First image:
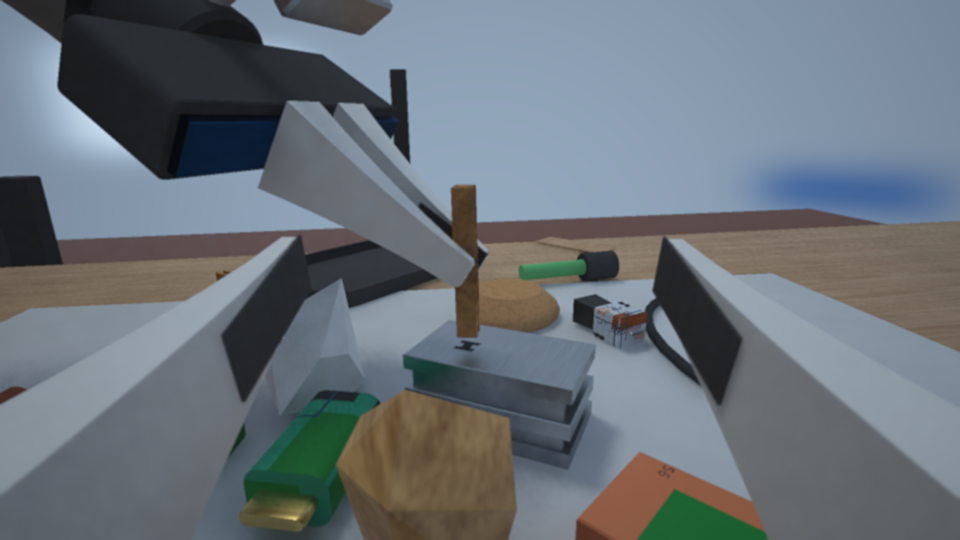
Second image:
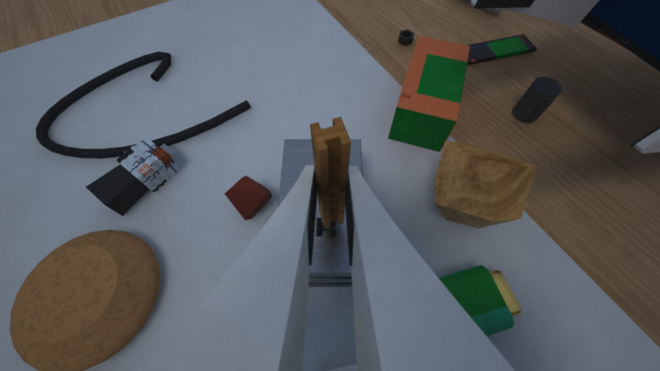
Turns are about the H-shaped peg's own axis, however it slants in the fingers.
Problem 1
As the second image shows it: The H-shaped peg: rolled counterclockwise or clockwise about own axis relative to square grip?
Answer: Counterclockwise
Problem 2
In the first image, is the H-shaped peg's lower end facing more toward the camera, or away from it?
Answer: Away
